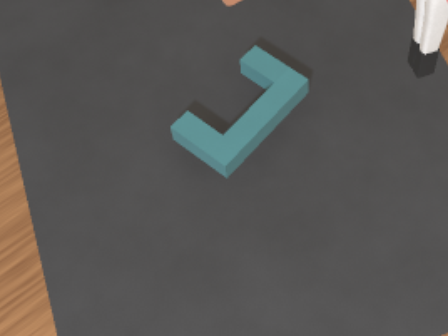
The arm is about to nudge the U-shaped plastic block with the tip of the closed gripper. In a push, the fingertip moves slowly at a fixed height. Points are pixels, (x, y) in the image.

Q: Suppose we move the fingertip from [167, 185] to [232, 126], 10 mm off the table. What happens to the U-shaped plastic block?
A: It slides along with almost no turn.
